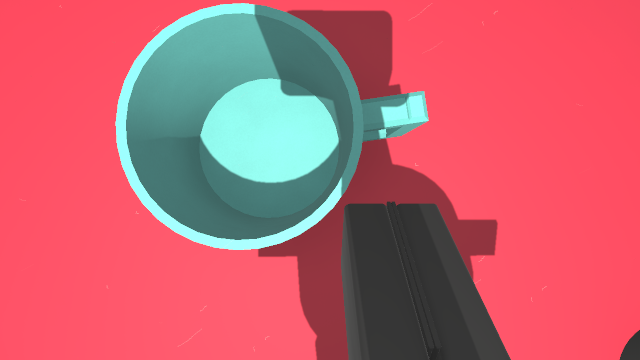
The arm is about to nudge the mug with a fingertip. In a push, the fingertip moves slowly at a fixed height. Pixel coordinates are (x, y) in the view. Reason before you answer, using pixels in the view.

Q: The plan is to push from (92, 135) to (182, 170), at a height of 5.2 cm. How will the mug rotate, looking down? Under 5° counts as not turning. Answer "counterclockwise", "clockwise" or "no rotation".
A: Center of mass: (273, 140)
Looking along the push, its line passes 2.7 cm right of the center of mass.
Pushing on the right turns it counterclockwise.
Answer: counterclockwise
